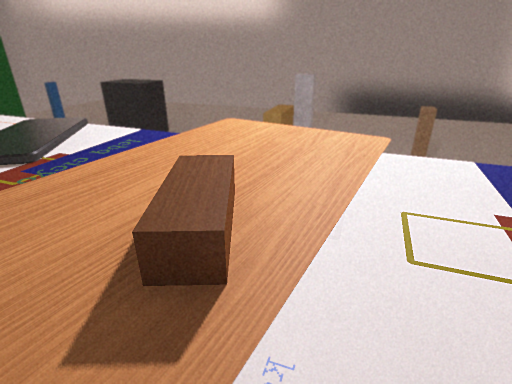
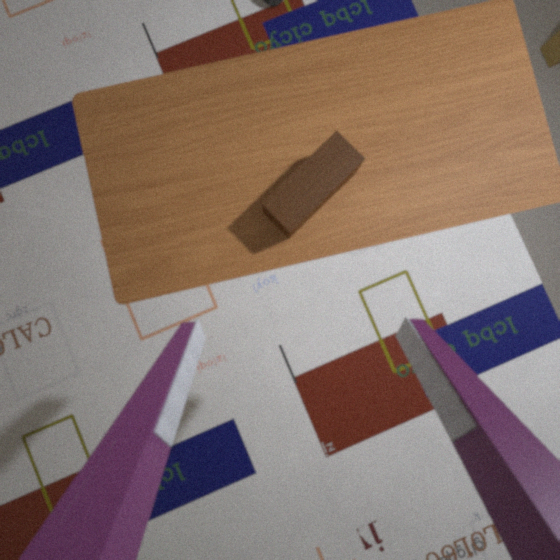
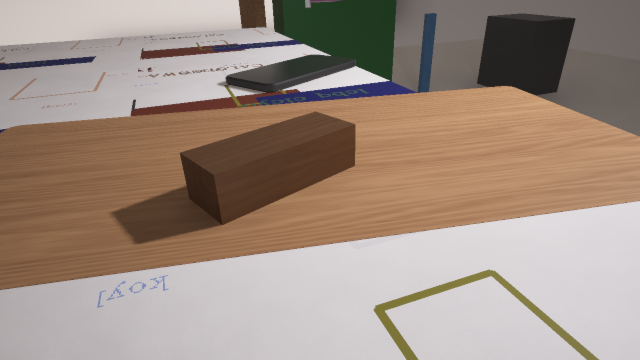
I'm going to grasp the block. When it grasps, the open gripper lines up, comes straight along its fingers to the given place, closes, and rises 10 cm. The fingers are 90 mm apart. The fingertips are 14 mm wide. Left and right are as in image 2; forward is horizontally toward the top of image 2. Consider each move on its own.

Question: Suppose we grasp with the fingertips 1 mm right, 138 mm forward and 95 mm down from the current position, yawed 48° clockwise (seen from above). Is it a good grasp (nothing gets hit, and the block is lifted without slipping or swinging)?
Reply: No.

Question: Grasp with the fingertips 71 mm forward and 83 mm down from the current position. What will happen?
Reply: It slips out as the fingers close.

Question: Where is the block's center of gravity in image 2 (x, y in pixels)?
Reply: (311, 188)

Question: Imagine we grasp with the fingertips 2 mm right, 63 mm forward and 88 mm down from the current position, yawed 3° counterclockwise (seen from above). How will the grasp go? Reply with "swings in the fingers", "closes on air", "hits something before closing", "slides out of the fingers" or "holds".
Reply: slides out of the fingers

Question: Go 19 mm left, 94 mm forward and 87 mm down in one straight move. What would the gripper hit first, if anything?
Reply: The block

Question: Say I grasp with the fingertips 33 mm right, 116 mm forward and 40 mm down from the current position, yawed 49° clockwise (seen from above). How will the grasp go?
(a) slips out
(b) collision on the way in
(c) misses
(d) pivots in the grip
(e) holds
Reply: c

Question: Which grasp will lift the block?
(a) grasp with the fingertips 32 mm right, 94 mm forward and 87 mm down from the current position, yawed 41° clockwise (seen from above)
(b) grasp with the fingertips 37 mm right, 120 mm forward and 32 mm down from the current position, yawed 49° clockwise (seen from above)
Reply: (a)

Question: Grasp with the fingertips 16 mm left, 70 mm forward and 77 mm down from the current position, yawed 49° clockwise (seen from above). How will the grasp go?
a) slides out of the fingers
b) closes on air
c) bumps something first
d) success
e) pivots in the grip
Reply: a

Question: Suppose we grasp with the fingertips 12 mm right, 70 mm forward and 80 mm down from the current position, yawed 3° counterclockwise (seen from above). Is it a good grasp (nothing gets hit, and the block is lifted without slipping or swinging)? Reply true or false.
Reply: false
